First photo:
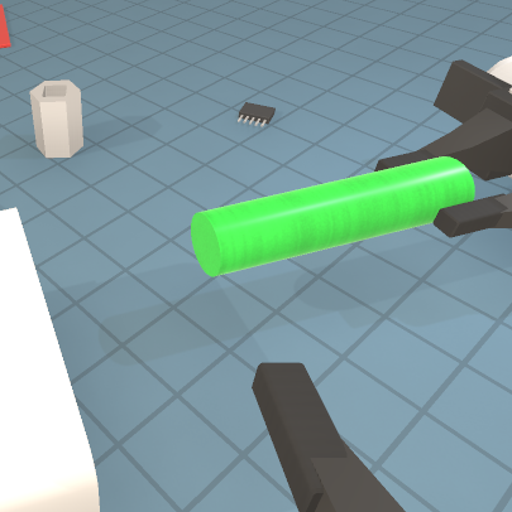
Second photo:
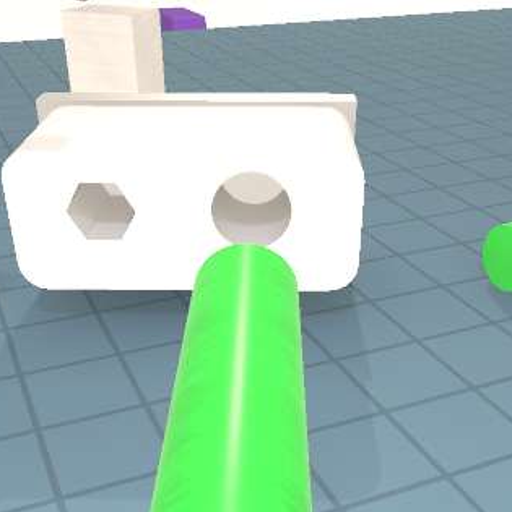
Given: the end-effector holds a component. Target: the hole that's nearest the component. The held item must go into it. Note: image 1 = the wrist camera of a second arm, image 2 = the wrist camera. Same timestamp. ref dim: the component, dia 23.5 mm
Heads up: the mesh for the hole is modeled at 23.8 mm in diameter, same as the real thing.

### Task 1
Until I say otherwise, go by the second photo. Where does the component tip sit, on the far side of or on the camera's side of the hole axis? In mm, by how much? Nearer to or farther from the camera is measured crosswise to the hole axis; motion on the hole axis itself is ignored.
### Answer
5 mm to the camera's side
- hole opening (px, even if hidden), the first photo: (37, 294)
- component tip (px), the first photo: (204, 244)
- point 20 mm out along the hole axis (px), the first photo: (93, 281)
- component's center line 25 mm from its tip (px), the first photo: (269, 229)
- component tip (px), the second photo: (246, 292)
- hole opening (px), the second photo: (251, 212)
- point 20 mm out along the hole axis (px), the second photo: (249, 239)
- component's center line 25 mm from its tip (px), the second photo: (242, 349)
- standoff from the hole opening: 62 mm
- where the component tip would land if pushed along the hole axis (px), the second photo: (252, 197)
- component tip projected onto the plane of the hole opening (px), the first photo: (36, 284)
